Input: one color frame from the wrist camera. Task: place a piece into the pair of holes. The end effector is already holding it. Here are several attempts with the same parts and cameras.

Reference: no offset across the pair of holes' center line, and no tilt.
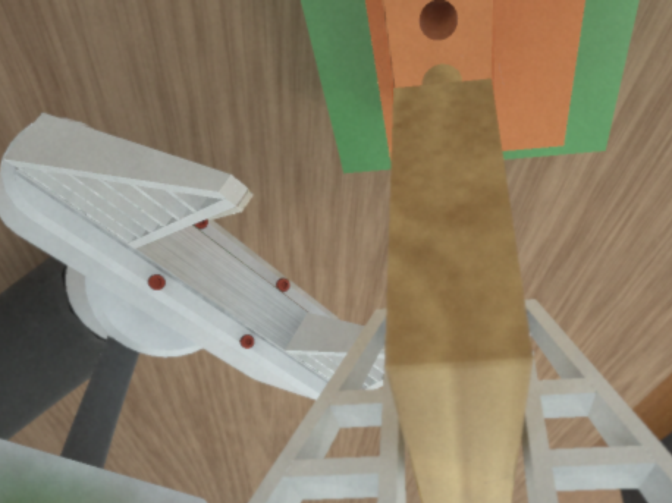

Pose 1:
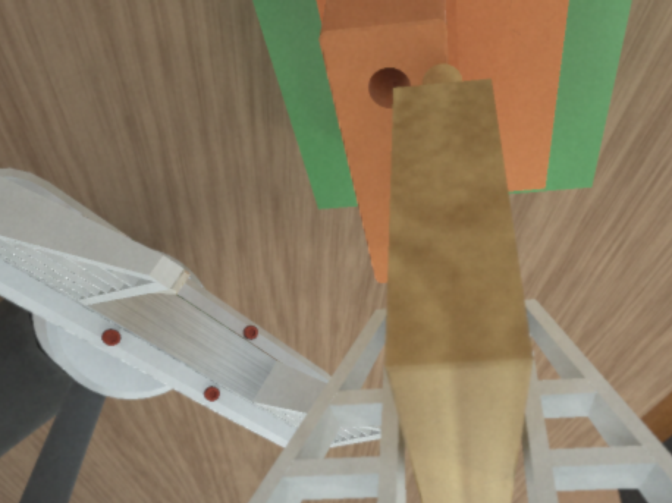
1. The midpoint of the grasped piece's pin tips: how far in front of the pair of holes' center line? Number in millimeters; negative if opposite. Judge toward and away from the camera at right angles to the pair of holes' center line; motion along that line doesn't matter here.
1.1
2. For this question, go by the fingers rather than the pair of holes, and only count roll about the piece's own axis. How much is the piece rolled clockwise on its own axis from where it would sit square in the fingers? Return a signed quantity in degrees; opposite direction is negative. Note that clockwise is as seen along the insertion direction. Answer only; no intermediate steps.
0
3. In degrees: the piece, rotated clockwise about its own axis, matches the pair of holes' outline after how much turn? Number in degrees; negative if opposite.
0
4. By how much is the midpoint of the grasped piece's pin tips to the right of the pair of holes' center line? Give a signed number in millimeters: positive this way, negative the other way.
8.5
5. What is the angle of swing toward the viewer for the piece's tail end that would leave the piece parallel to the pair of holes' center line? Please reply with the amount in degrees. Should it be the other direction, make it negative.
0

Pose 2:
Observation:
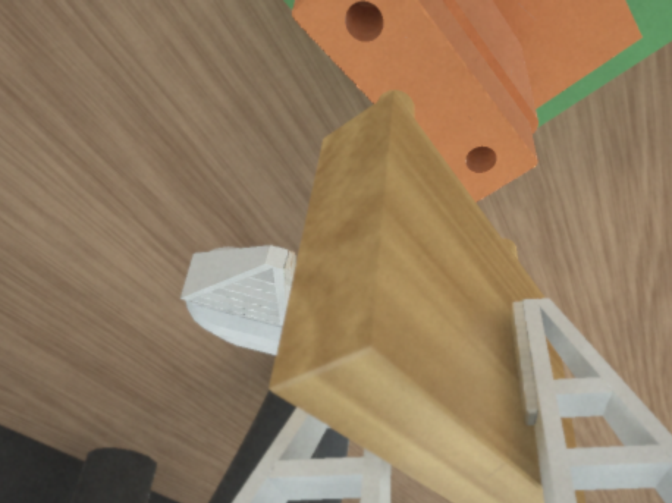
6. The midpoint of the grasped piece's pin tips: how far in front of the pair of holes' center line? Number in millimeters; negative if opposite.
-6.0
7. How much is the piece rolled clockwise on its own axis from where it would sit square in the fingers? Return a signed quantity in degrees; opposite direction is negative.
-29
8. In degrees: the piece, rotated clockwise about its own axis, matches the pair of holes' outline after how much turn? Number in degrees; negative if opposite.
-5
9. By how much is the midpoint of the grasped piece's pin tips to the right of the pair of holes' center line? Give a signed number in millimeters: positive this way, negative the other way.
4.2
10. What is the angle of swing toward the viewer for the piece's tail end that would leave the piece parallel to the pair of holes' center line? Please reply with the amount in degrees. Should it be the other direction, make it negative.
-2
